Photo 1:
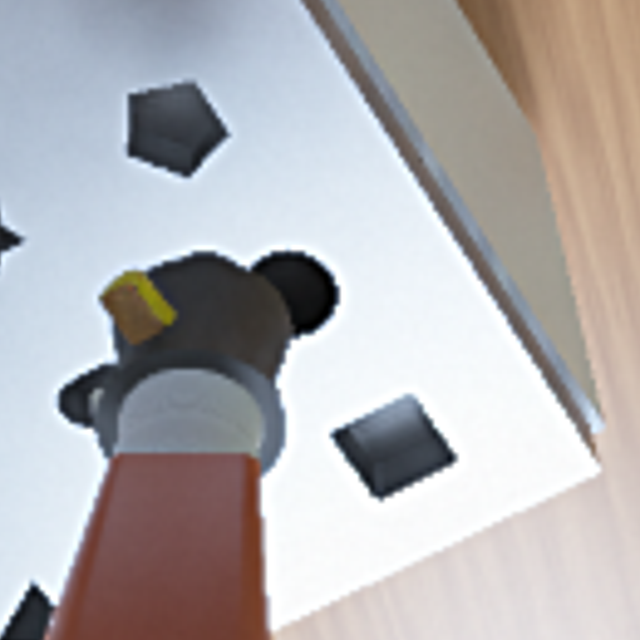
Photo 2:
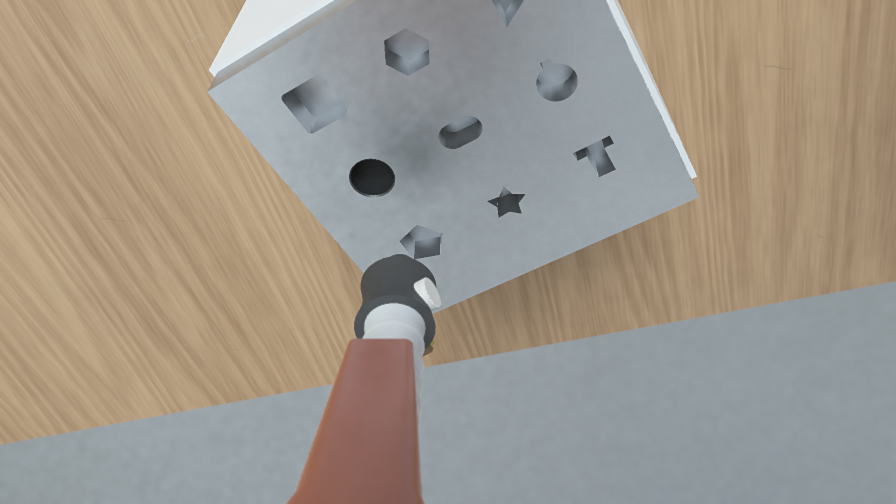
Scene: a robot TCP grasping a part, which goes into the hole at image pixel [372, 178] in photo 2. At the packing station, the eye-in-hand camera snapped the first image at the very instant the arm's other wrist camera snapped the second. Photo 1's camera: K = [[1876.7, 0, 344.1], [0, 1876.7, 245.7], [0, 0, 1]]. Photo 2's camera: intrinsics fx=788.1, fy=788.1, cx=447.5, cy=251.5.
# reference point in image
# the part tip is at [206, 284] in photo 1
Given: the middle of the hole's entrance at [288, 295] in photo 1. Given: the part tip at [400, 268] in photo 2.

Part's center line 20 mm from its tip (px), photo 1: [192, 416]
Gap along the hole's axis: 19.1 mm
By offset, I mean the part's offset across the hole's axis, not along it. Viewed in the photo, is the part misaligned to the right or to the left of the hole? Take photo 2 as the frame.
Right
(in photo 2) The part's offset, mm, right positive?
8.6 mm
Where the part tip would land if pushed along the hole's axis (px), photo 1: [218, 197]
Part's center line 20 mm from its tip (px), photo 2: [395, 323]
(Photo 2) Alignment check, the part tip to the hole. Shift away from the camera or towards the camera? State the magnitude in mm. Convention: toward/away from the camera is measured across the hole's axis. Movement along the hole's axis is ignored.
Towards, 10.3 mm
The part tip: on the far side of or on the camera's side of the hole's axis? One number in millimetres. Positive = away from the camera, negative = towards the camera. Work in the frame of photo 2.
10.3
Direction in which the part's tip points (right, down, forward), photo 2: [0.00, -0.54, 0.84]
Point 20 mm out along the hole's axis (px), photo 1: [283, 393]
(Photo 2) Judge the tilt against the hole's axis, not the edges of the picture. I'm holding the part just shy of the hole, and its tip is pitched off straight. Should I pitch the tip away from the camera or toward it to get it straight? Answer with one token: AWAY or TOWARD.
TOWARD
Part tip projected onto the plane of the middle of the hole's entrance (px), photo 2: [404, 217]
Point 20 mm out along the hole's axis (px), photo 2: [364, 230]
